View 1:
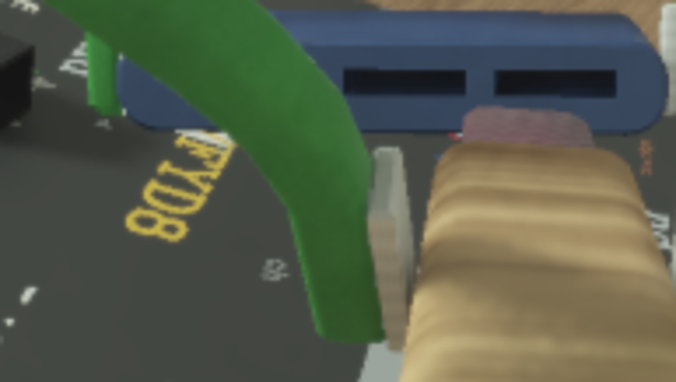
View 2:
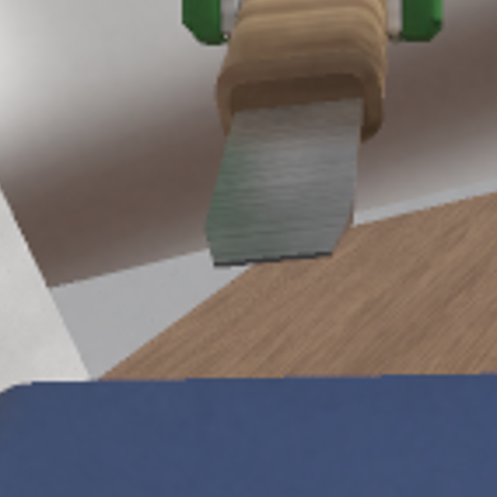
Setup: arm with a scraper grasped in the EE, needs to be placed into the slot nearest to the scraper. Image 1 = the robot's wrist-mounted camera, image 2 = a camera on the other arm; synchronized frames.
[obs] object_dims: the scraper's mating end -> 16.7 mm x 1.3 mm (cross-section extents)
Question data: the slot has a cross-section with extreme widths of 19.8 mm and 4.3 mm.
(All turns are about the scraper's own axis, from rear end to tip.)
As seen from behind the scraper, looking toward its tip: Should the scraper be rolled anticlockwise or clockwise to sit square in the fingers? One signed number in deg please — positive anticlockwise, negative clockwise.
5
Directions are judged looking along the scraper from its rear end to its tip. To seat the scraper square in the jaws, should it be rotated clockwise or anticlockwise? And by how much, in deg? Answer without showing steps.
5° anticlockwise
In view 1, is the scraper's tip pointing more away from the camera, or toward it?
Away
